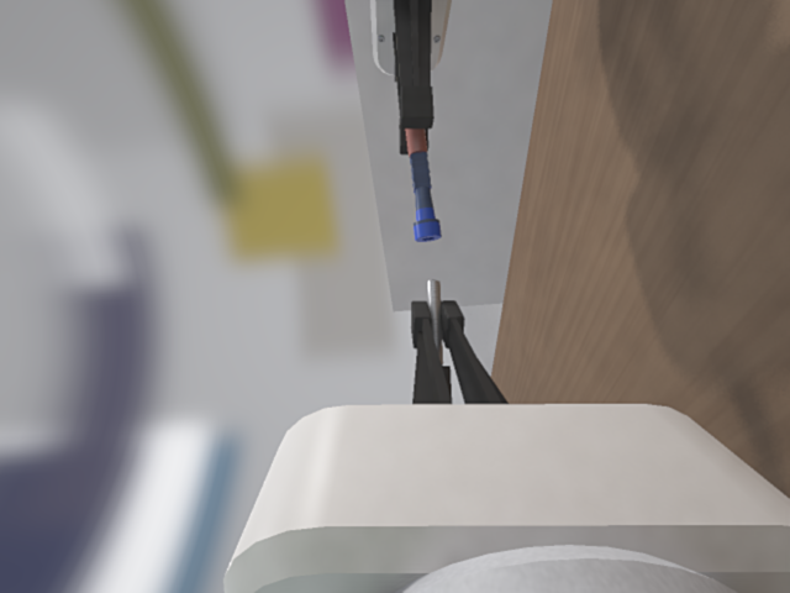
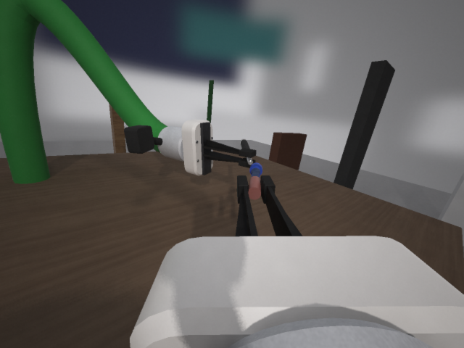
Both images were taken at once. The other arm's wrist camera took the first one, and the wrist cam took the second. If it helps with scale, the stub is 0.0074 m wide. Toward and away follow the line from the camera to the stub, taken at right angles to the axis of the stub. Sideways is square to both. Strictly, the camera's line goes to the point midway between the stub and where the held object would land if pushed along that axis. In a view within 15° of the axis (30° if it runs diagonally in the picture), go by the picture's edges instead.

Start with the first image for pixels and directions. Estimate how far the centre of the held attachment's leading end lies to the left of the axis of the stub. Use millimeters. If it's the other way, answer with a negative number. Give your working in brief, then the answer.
Leading end at (428, 239), stub at (433, 280)
Gap along the axis ≈ 26.9 mm
Pushed straight on, it lands at (429, 282)
Its miss has a component of 4.0 px left
Scale that way ≈ 1.76 px/mm
Offset = 4.0 / 1.76 = 2.3 mm
=> 2.3
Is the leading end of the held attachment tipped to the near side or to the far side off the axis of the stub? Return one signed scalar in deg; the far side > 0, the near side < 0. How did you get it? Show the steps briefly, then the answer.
Leading end at (428, 239)
50 mm back along its center line: (418, 158)
If it were straight, that would be at (426, 165)
The difference has a component of 8.9 px to the near side
At about 1.02 px/mm, that's 8.9 / 1.02 = 8.7 mm
Its rear end leans asin(8.7 / 50) = 10° that way, so its leading end points to the far side
=> 10
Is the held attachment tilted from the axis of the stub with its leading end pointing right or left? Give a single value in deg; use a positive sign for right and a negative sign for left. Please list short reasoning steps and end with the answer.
Leading end at (428, 239)
50 mm back along its center line: (418, 158)
If it were straight, that would be at (426, 165)
The difference has a component of 6.9 px left
At about 1.62 px/mm, that's 6.9 / 1.62 = 4.3 mm
Its rear end leans asin(4.3 / 50) = 5° that way, so its leading end points right
=> 5
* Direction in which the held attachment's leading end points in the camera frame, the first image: [0.11, 0.99, -0.06]
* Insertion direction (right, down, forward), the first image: [0.00, 0.98, -0.22]
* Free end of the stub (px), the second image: (250, 163)
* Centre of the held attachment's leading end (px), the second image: (256, 168)
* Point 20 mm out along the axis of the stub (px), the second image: (252, 167)
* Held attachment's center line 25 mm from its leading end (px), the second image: (255, 174)
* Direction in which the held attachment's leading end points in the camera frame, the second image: [0.15, -0.26, 0.95]
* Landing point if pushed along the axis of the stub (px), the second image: (253, 162)
